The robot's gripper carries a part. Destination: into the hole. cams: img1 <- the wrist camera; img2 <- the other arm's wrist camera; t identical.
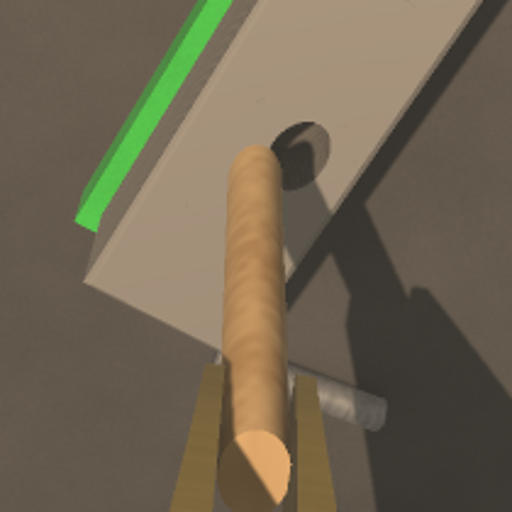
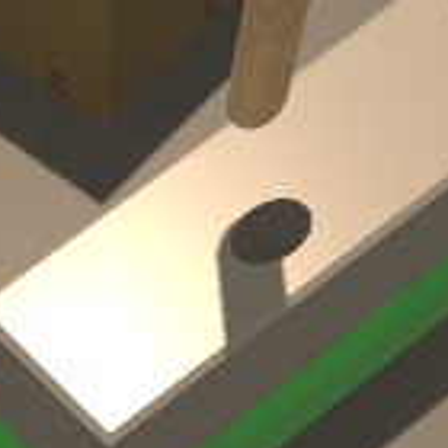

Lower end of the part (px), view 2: [257, 94]
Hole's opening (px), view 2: [271, 231]
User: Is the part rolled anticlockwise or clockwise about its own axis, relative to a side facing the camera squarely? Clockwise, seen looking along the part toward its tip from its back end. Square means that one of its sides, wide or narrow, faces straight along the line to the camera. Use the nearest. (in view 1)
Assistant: Clockwise
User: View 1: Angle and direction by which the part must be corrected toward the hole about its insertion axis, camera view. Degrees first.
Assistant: 23° clockwise
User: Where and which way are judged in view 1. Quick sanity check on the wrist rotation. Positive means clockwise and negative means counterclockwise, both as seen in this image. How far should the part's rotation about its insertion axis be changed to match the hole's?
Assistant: 23°
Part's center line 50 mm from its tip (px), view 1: [254, 407]
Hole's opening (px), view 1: [297, 156]
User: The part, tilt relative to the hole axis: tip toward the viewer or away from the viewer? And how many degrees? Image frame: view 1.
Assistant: Toward, 1°
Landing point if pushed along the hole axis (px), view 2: [243, 183]
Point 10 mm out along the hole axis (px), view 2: [278, 188]
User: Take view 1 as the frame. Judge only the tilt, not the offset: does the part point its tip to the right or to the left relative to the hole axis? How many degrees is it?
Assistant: Left, 2°
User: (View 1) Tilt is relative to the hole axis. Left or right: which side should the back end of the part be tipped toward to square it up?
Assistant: Left
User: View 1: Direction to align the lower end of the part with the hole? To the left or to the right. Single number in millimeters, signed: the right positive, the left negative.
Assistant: 6.5
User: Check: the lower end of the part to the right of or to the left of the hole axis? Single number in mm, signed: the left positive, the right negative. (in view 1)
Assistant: 6.5
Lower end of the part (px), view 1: [254, 180]
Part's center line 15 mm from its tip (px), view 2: [273, 22]
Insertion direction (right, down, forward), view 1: [0.09, -0.37, 0.92]
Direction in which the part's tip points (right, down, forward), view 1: [0.05, -0.40, 0.92]
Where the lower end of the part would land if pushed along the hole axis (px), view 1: [259, 119]
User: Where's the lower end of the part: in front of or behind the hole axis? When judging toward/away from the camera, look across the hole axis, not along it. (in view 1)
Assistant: In front
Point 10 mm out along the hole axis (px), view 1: [296, 187]
